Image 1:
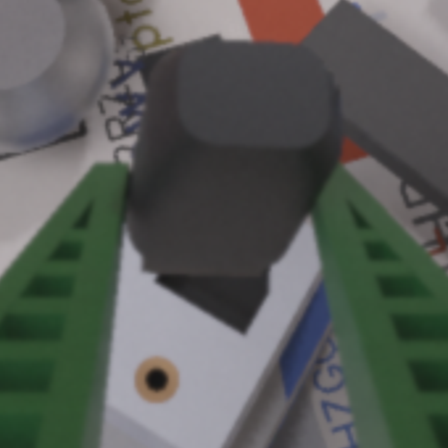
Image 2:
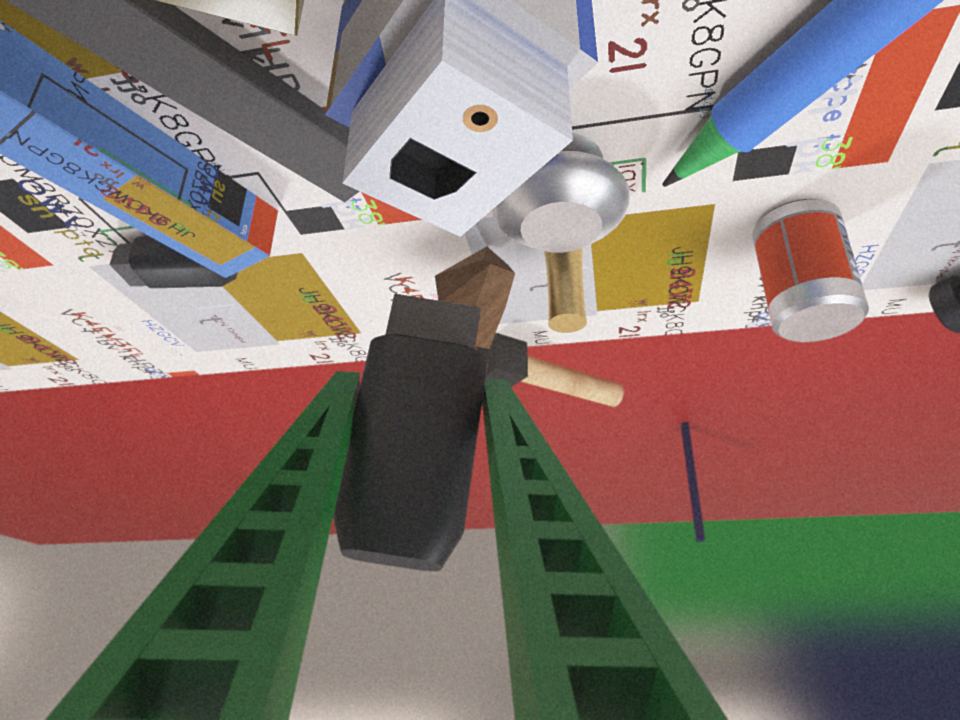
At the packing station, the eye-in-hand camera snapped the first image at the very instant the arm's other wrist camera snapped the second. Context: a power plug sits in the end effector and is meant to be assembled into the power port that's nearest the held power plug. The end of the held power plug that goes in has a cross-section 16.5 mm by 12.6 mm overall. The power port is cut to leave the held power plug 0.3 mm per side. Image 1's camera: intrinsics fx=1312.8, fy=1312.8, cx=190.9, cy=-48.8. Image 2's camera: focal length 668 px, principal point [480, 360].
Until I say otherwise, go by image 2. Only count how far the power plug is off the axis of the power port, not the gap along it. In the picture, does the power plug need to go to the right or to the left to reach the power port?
It needs to go to the left.

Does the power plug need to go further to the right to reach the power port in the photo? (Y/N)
N

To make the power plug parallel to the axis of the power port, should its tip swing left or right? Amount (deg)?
left, 7 degrees

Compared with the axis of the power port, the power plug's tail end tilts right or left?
left

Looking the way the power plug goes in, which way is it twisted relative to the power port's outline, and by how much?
Counterclockwise, 31°

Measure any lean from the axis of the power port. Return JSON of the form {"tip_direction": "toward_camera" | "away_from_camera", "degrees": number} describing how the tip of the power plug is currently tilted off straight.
{"tip_direction": "toward_camera", "degrees": 2}

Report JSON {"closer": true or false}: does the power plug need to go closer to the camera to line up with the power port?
{"closer": false}
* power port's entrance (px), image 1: [219, 273]
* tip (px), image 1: [200, 231]
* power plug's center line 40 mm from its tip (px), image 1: [244, 117]
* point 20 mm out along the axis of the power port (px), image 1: [221, 238]
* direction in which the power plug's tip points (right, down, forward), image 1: [-0.12, 0.51, 0.85]
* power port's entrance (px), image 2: [427, 173]
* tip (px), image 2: [436, 315]
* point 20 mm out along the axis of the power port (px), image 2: [423, 244]
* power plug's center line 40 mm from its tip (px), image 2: [399, 519]
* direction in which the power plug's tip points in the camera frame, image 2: [0.13, -0.89, 0.43]
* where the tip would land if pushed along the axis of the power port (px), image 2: [443, 158]
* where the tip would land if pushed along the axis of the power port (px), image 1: [199, 303]

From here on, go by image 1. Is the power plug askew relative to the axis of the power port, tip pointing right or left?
left

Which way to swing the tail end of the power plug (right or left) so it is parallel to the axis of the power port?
left
